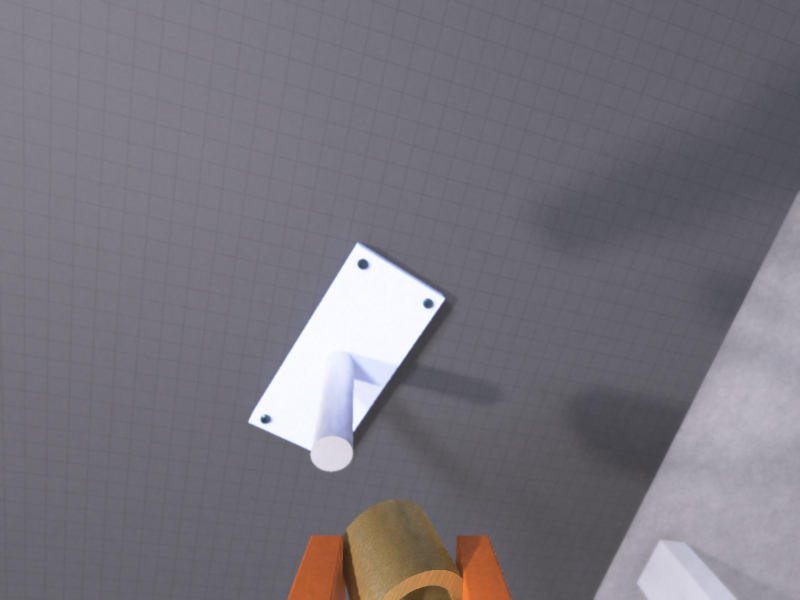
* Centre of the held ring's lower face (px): (385, 539)
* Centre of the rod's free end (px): (331, 454)
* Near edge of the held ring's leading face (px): (385, 499)
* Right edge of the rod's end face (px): (352, 453)
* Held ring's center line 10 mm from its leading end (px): (402, 582)
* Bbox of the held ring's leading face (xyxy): [338, 498, 427, 580]
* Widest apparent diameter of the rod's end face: 42 px
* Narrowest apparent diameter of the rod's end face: 35 px
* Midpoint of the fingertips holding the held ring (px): (400, 571)
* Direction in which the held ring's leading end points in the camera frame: [-0.36, -0.23, 0.91]
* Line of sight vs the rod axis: 38°
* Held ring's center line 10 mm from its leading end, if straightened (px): (388, 587)
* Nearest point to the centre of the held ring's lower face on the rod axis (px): (321, 562)
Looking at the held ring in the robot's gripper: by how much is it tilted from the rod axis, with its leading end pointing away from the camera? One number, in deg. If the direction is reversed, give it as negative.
3
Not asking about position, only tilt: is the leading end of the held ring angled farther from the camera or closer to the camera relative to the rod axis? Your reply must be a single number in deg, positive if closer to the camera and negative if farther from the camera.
-3
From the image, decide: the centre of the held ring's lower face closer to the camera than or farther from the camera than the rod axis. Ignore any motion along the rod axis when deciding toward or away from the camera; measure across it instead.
Closer
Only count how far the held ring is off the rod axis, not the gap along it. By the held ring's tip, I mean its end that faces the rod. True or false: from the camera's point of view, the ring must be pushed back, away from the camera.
True
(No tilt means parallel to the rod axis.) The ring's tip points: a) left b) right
a
